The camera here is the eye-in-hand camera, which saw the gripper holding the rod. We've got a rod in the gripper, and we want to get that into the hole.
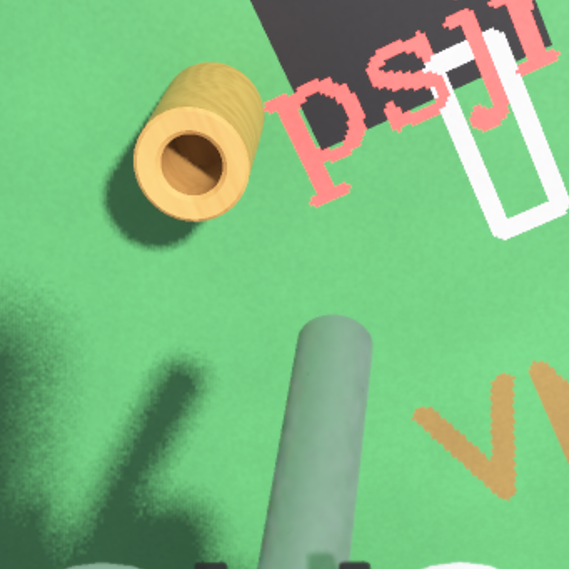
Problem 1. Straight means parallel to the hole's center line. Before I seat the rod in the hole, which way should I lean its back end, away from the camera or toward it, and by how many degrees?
Toward the camera, by 16 degrees.
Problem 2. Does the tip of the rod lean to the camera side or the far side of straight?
It leans to the camera side, by 16°.
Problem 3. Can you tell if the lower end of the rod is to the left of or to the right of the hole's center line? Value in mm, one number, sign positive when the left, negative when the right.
-17
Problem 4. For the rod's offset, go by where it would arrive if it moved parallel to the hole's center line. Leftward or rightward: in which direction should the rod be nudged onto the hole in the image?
Leftward
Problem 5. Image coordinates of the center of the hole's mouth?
(191, 166)
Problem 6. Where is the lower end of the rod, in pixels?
(335, 339)
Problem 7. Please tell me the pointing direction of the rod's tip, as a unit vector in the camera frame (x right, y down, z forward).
[0.07, -0.70, 0.71]
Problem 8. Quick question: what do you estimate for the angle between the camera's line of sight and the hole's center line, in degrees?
17
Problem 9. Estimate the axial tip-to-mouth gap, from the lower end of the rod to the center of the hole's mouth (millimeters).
40
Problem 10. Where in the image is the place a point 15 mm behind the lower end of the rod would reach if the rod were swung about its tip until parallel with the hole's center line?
(331, 419)
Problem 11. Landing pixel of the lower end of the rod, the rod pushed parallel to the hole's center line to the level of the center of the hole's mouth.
(344, 198)
